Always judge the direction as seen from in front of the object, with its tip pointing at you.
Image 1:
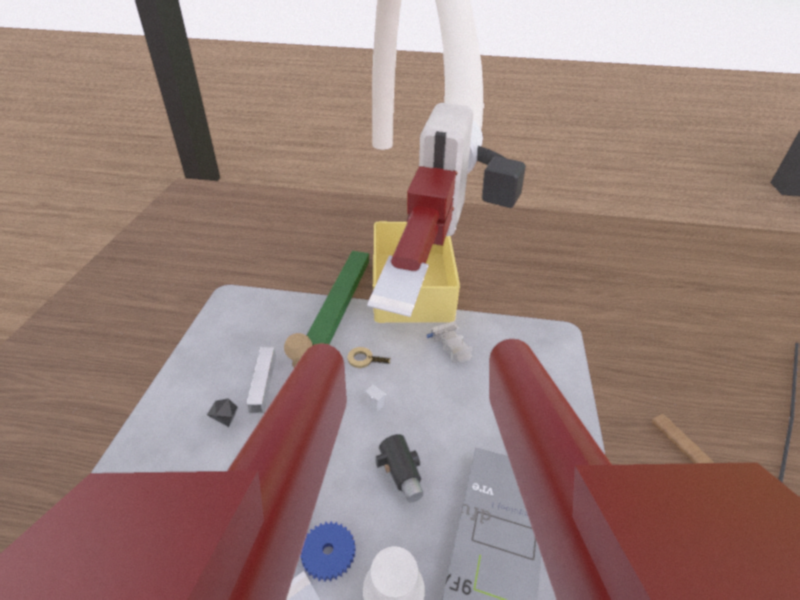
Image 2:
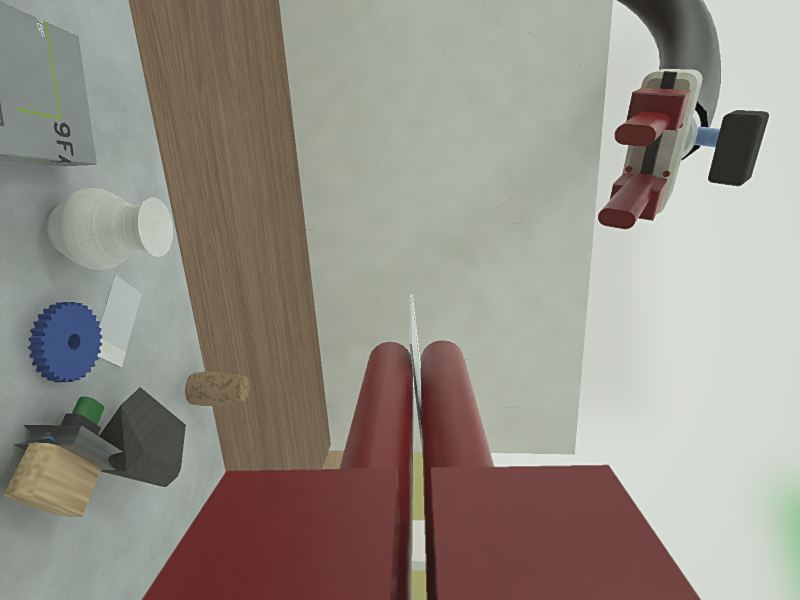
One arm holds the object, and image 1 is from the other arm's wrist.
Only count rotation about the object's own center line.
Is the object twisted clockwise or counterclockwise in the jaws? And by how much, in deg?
4° clockwise
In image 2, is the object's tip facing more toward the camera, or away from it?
Away
